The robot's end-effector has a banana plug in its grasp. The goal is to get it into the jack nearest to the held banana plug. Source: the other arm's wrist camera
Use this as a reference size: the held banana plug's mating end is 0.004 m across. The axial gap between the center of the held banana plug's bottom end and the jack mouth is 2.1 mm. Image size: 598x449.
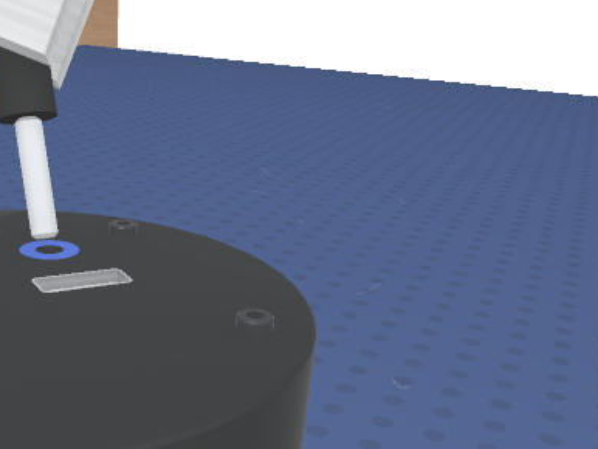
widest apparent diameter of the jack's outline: 28 px
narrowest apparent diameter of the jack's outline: 9 px
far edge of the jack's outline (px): (49, 245)
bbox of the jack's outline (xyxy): [35, 245, 63, 254]
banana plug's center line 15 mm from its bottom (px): (30, 138)
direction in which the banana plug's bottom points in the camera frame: [0.14, 0.99, 0.07]
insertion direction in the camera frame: [-0.05, 0.92, 0.40]
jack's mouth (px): (49, 249)

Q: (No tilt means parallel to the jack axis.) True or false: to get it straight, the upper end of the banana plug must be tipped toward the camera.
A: True

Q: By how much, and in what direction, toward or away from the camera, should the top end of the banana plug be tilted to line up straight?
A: 21° toward the camera

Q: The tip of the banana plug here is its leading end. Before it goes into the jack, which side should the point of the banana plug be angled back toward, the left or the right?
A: It should be angled back toward the left.

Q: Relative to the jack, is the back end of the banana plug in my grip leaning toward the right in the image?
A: No
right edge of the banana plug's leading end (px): (54, 236)
